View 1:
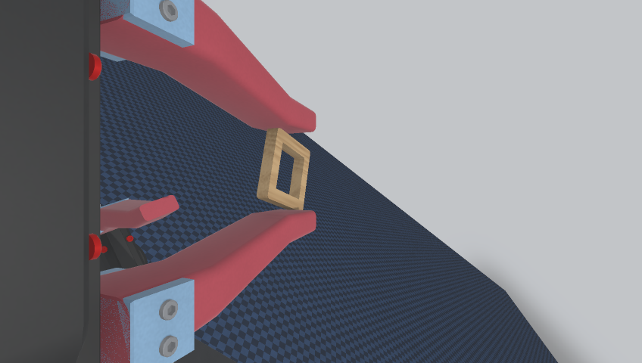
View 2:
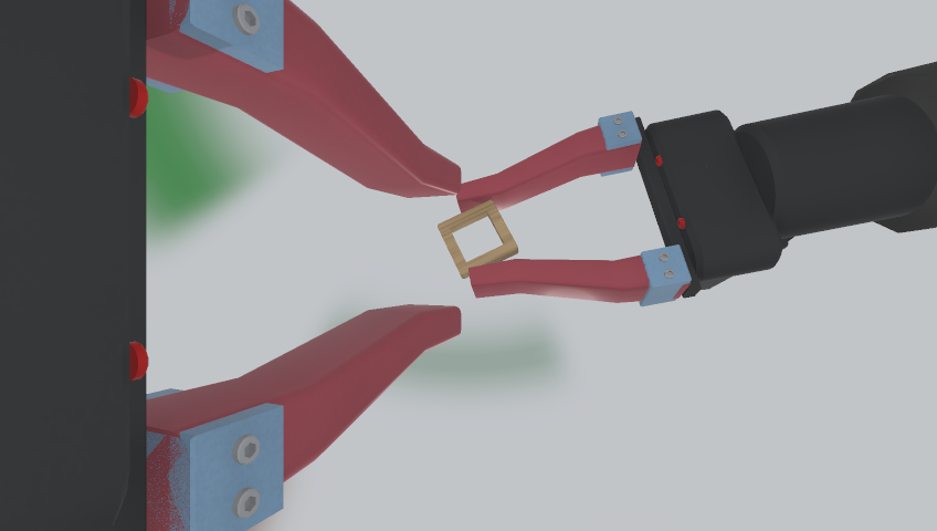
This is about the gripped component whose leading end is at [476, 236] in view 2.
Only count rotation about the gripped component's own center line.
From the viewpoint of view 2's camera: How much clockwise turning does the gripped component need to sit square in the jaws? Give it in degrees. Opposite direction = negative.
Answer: 15.4
